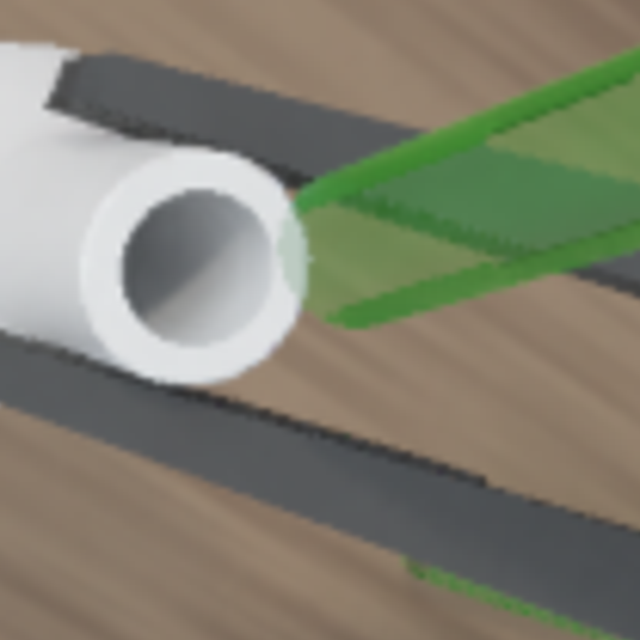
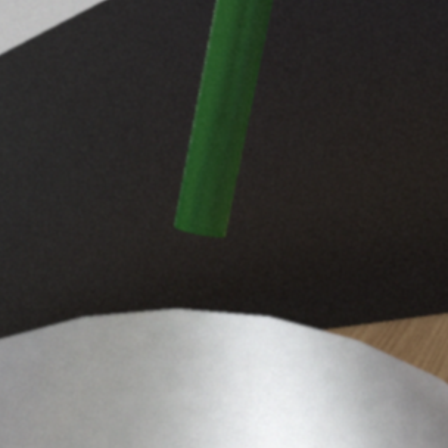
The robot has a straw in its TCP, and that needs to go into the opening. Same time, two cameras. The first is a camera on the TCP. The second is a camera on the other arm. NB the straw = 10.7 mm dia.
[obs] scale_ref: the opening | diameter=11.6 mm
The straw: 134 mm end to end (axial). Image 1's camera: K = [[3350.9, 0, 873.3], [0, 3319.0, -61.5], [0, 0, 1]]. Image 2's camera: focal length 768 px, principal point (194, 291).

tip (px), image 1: (354, 249)
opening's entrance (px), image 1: (198, 268)
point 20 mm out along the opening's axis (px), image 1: (295, 291)
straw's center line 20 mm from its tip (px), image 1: (470, 209)
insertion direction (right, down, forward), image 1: [-0.50, 0.01, 0.87]
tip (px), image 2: (199, 231)
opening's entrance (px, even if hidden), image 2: (181, 335)
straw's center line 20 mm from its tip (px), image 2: (218, 134)
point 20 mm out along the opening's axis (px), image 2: (181, 245)
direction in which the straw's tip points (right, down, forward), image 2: [-0.19, 0.96, 0.20]
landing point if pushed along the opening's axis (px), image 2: (199, 337)
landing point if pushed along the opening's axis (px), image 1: (237, 225)
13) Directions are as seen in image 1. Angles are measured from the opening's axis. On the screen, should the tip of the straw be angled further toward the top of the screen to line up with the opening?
Yes
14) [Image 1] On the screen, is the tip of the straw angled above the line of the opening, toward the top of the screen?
No
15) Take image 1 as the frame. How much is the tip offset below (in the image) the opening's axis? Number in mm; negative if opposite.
-3.6
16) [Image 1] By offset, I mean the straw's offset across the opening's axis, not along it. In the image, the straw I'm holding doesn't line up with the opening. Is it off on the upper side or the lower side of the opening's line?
upper
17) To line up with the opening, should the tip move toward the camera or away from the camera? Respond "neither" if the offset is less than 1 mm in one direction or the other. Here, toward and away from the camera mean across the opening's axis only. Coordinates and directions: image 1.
toward
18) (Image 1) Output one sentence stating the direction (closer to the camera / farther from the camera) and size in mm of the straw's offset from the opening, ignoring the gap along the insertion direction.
The straw is 2.0 mm farther from the camera.
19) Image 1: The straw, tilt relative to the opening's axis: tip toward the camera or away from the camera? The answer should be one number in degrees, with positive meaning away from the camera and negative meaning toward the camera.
3
